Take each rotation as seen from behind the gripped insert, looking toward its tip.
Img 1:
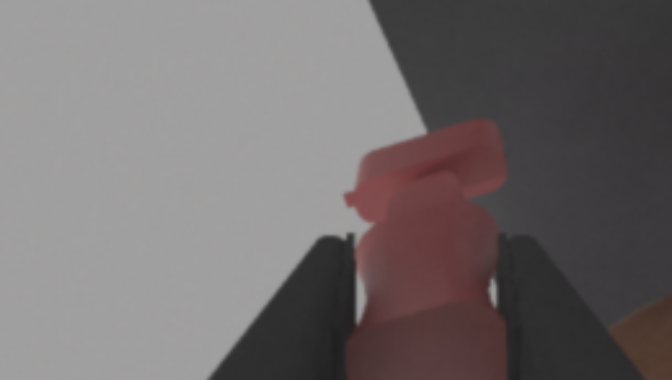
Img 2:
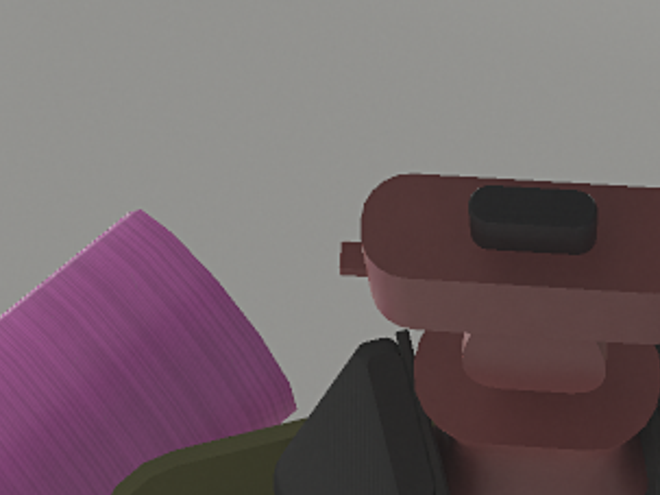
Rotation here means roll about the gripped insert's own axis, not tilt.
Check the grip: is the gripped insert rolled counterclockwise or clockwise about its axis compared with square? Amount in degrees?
17.9 degrees counterclockwise
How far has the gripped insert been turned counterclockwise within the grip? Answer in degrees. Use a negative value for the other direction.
+17.9
